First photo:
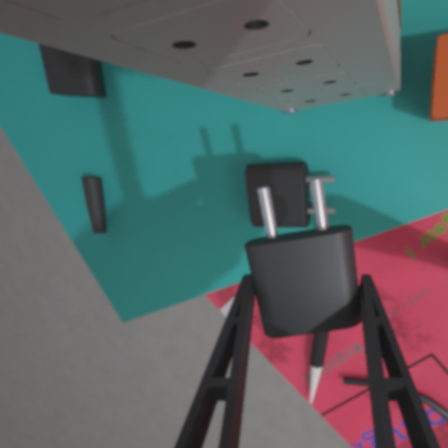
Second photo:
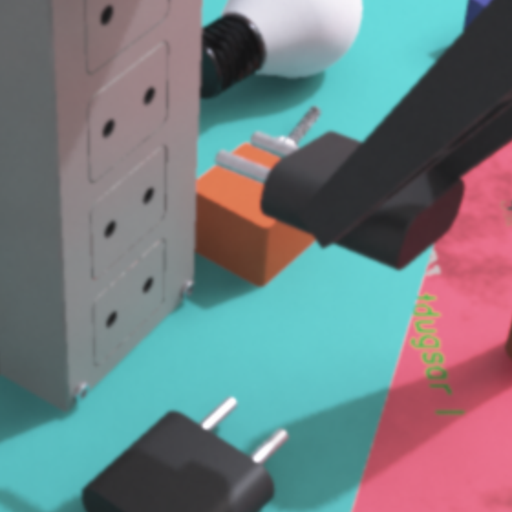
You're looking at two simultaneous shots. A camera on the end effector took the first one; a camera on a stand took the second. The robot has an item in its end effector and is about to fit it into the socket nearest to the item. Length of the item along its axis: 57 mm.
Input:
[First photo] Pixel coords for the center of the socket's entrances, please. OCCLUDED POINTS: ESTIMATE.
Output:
[276, 68]

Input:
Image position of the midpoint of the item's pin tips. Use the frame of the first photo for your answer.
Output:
[289, 182]

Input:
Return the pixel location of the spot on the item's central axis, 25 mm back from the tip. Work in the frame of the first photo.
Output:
[300, 250]

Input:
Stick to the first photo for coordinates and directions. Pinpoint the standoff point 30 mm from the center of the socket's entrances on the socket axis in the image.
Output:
[289, 166]

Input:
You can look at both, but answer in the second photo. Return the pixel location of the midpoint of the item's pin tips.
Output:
[236, 147]

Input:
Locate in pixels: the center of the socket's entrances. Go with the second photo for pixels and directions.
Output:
[129, 112]

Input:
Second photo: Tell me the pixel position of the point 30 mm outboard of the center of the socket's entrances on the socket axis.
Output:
[218, 151]

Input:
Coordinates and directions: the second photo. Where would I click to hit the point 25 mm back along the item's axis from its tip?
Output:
[319, 180]

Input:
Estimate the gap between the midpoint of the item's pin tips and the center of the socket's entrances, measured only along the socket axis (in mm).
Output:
35.4

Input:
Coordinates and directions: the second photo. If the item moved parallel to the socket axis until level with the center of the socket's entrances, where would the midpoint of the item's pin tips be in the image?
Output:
[129, 100]

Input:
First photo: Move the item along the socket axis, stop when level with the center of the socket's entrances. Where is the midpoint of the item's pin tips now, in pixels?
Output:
[273, 66]

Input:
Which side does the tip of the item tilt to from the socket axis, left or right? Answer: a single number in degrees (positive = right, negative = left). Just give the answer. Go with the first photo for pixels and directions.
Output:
-2

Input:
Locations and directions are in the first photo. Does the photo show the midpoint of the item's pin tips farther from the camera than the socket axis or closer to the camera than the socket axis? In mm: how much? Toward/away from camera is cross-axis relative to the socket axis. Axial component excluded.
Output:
3.6 mm closer

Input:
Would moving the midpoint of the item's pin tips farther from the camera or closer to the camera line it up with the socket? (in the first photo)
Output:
farther

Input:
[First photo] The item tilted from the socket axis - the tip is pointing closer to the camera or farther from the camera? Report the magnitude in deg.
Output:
2° farther

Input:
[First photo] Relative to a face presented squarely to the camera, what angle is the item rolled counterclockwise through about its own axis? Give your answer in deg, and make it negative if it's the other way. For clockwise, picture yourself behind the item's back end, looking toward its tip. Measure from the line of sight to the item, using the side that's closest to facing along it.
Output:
3

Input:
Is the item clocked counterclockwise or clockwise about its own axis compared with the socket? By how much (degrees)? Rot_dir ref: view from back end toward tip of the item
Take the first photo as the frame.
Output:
16° clockwise
